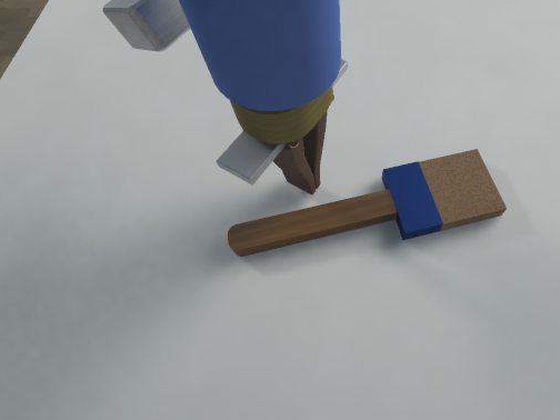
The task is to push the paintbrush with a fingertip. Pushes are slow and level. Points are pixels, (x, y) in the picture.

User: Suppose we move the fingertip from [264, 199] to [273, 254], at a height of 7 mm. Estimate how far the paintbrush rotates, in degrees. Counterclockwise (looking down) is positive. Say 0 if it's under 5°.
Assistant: 17
